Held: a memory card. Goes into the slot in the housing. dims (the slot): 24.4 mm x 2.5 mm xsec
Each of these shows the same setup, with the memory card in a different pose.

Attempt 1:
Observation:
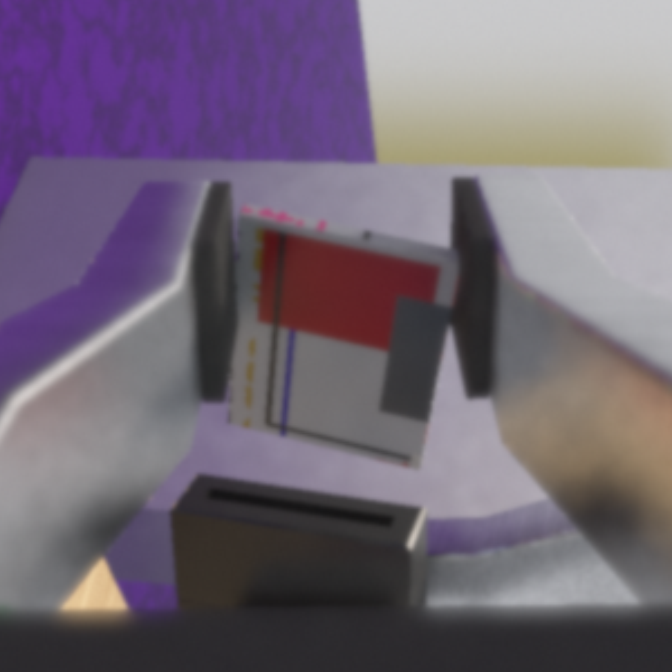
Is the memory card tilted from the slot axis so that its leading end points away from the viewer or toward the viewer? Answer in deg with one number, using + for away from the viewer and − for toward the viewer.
17
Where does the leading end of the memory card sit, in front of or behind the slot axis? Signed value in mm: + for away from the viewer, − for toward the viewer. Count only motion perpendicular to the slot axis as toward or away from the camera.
0
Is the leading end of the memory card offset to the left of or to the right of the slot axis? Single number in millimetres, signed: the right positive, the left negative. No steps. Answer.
4
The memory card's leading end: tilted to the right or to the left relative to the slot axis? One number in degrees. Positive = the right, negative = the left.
-6
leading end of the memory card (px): (324, 441)
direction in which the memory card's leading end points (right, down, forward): [-0.07, 0.78, 0.62]
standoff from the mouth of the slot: 9 mm

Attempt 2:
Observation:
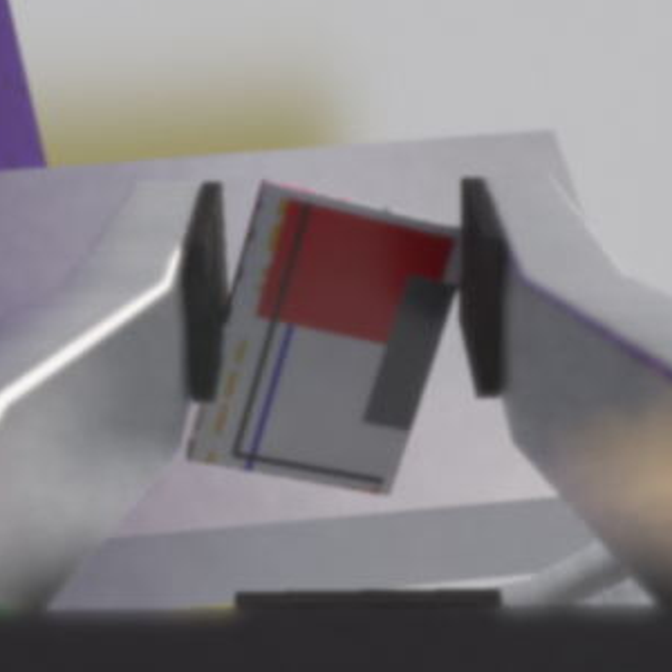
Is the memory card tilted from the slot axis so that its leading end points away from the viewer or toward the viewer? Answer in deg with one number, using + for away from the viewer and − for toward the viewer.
-10
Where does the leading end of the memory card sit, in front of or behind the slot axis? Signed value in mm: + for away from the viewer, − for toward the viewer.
6
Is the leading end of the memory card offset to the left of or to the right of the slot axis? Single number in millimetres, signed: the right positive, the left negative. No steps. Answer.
-8
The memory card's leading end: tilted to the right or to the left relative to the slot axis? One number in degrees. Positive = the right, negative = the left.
-18
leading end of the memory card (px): (288, 475)
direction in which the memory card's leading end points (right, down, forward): [-0.28, 0.94, 0.22]
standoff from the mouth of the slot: 15 mm

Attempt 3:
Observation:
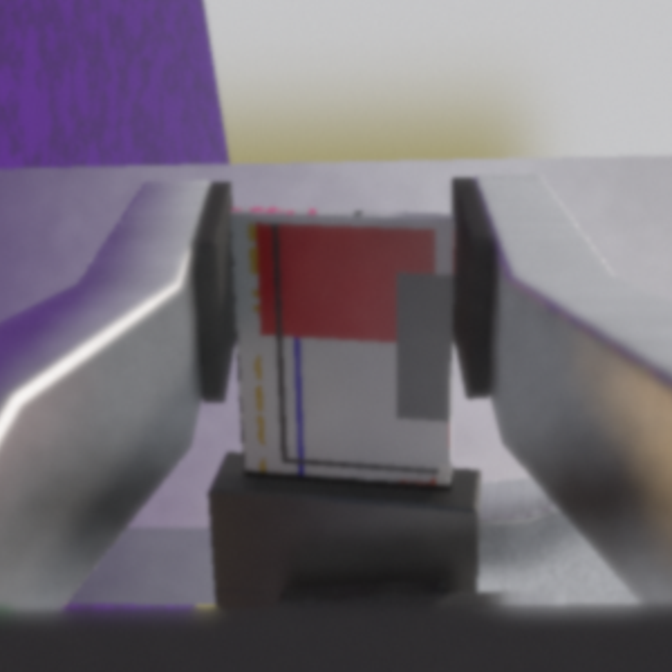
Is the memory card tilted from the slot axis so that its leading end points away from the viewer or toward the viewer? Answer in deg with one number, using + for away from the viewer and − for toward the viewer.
0
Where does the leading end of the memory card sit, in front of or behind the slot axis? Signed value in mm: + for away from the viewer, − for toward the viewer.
0
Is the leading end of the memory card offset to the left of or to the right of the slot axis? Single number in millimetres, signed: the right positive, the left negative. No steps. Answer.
0
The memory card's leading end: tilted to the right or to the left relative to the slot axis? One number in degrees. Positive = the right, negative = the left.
0
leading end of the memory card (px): (345, 473)
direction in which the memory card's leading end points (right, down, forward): [0.03, 0.93, 0.37]
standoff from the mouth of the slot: 1 mm

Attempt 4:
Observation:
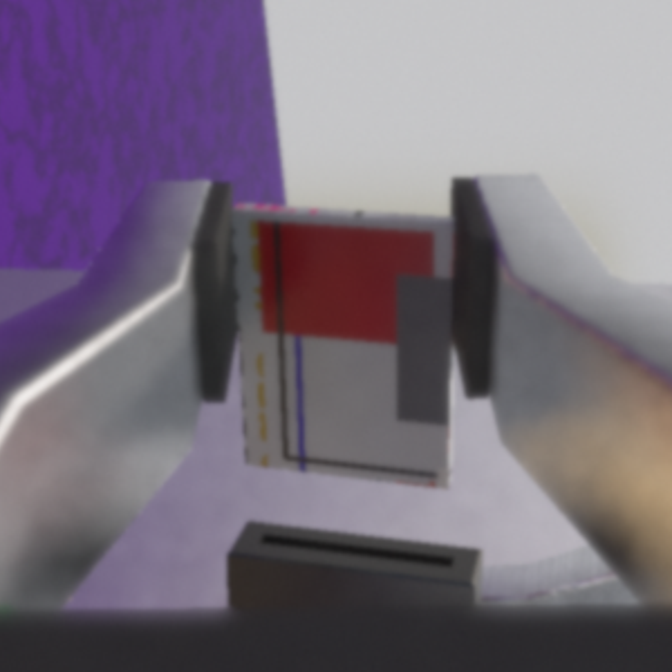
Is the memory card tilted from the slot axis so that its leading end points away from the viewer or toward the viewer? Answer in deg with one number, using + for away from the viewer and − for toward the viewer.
6
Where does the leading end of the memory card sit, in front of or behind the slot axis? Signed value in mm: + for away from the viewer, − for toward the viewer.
-7
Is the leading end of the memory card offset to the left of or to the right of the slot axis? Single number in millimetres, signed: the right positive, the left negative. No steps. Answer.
-1
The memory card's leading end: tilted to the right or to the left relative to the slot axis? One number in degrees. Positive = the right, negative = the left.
1
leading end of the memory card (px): (346, 473)
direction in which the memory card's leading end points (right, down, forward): [0.03, 0.93, 0.37]
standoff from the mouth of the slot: 14 mm
